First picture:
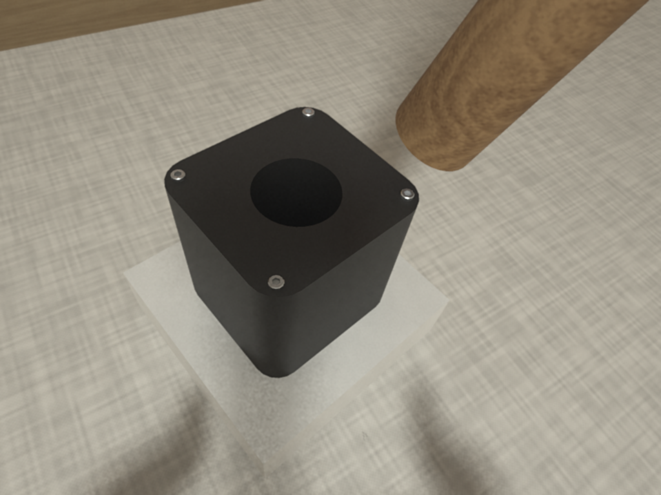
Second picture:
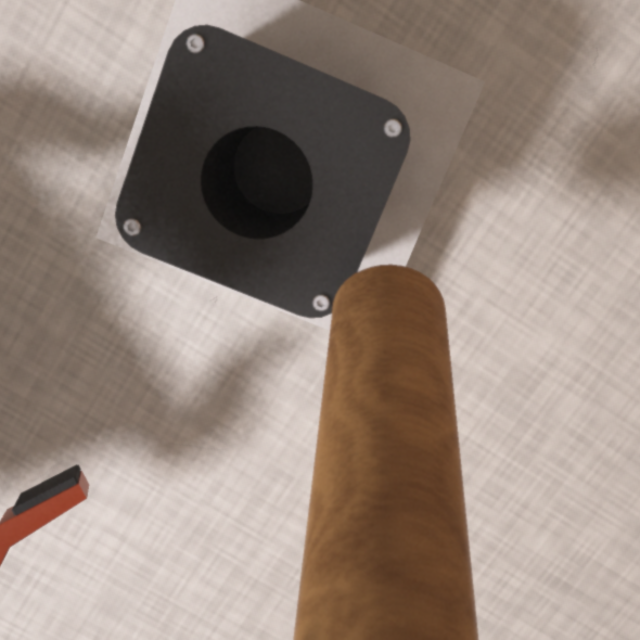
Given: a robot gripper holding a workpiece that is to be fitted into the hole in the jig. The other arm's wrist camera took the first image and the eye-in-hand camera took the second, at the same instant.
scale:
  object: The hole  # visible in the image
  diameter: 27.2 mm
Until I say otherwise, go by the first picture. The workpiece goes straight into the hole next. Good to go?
No. Swing the workpiece's rear end 17° left and 6° away from the camera, pivoting on its tip. Shift the workpiece 36.4 mm left and 23.6 mm towards the camera. Then guide it straight in.

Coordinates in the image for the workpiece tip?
x=434, y=133

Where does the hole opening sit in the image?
x=296, y=190

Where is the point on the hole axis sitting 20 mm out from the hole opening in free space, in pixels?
x=299, y=138

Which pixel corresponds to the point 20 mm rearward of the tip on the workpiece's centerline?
x=477, y=86

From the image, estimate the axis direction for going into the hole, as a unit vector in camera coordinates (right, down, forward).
[-0.10, 0.58, 0.81]

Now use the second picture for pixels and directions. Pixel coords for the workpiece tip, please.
x=388, y=313

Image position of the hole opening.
x=256, y=183

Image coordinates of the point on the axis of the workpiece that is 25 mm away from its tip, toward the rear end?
x=388, y=378

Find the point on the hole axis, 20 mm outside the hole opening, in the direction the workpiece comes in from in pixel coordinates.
x=244, y=192

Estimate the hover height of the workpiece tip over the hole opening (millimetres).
12.0

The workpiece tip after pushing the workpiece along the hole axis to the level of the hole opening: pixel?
x=388, y=301

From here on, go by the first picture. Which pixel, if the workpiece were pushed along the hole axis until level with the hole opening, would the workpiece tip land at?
x=424, y=162

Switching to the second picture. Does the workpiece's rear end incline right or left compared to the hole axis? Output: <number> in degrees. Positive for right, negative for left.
-1
